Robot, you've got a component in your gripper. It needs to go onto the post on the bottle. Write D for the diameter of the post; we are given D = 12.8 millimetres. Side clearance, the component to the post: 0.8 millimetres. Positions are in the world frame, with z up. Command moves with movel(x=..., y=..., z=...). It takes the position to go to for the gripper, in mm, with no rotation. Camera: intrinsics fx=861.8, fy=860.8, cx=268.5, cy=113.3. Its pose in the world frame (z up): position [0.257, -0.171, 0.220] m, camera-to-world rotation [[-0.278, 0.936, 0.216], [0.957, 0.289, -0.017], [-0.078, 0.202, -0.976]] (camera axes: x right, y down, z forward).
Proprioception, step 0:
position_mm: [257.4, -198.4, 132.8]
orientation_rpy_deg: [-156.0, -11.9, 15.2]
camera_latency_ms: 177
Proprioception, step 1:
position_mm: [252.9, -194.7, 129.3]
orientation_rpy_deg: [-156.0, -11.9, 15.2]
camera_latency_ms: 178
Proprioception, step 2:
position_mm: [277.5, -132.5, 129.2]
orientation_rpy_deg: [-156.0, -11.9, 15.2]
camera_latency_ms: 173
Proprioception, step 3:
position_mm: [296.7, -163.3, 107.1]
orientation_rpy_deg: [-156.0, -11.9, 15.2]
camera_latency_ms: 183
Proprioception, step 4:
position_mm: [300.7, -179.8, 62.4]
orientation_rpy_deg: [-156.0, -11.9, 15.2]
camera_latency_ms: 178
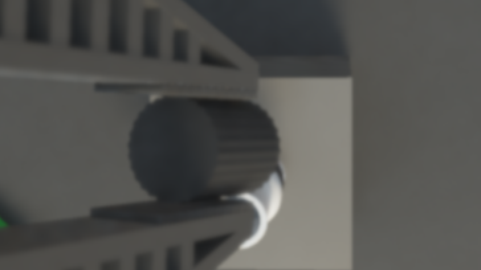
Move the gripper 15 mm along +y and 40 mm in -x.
movel(x=260.7, y=-164.8, z=62.4)

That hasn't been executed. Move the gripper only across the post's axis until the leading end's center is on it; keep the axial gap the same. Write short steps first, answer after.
Now at [300.7, -179.8, 62.4]
Move by [17.3, 3.8, 0.0]
x: 300.7 + 17.3 = 318.0
y: -179.8 + 3.8 = -176.0
z: 62.4 + 0.0 = 62.4
So: movel(x=318.0, y=-176.0, z=62.4)
